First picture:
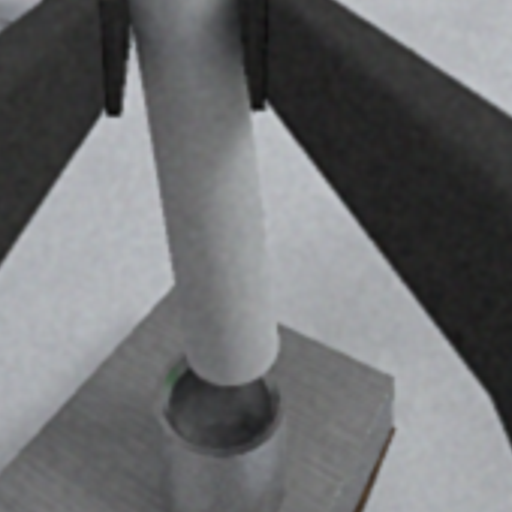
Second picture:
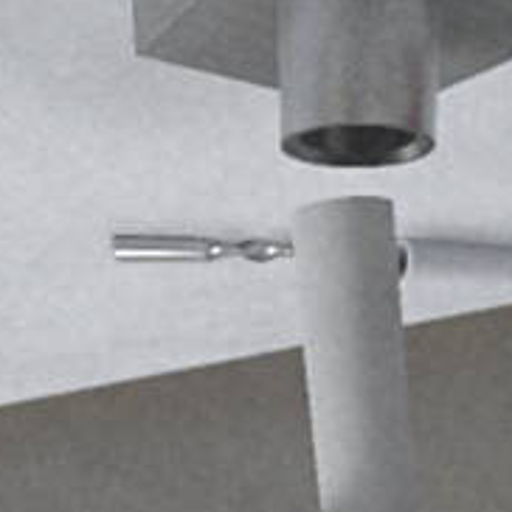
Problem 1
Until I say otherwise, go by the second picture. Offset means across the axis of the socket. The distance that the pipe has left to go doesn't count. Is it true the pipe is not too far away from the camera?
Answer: No
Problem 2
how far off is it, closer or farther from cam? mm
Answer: farther, 3.0 mm
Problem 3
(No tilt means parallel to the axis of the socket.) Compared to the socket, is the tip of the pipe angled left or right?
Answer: Left.
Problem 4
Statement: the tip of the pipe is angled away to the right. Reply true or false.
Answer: false
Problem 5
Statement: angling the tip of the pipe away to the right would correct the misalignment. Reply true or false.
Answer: true
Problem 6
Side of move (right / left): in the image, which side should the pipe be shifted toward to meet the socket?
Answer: Right
